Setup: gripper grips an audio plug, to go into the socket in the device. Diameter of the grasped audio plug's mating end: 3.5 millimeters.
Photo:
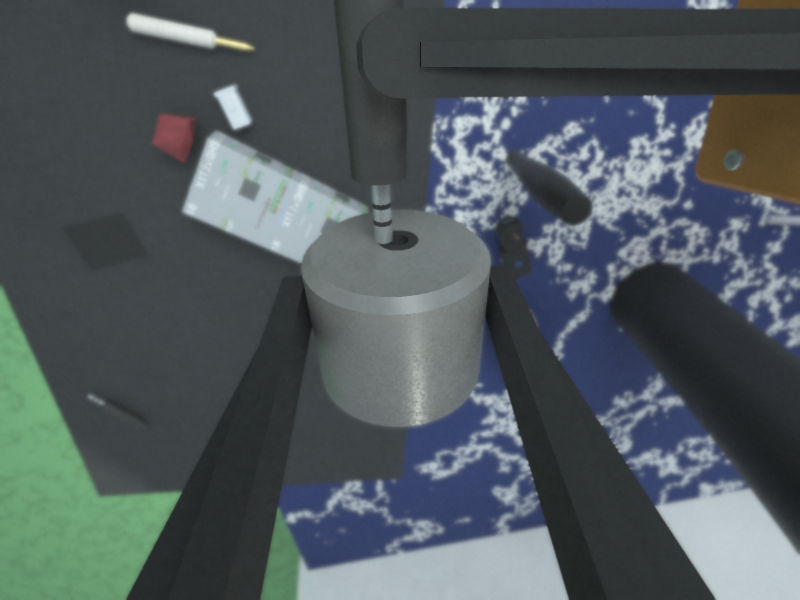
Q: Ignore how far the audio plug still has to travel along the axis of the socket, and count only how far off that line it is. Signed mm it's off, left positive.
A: 3 mm
